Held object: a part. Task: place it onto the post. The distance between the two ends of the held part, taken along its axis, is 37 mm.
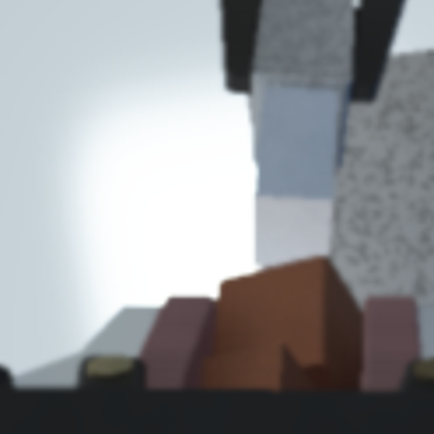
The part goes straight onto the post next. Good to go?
Not yet. Tilt the part's rear end 2° closer to the camera, pivoting on its leading end. Roll it 25° clockwise, as seen from its rear end. Move the part 1.7 mm left and 0.5 mm farther from the camera. Then slide it straight on.
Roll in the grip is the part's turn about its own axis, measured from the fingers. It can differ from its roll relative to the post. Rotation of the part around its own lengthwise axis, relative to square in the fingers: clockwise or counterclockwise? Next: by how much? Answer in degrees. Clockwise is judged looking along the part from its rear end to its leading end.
Counterclockwise, 21°
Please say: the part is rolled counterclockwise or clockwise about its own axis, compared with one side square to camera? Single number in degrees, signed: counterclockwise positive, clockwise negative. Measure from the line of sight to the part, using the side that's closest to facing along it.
25
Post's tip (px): (290, 234)
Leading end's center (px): (299, 308)
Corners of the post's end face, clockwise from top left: (252, 195), (333, 200), (326, 271), (251, 267)
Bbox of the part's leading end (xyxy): [214, 251, 380, 358]
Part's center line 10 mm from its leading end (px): (296, 376)
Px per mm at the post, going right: 7.7
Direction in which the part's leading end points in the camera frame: [-0.02, -0.82, 0.57]
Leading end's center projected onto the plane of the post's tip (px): (304, 232)
